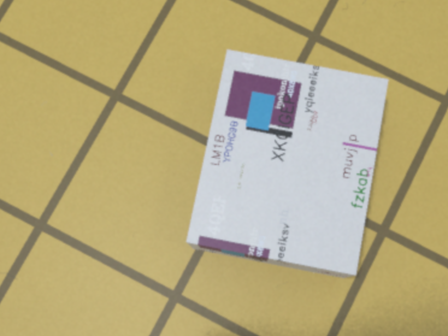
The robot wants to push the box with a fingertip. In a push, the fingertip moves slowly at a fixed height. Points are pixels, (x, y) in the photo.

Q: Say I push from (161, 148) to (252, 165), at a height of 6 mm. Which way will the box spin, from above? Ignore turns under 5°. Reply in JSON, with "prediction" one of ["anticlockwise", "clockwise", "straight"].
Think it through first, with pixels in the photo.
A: In the photo, it goes mostly right.
The center of mass is at (287, 167).
The push's line passes through the center of mass.
Pushing right, through the center of mass, slides it with almost no turn.
Answer: {"prediction": "straight"}
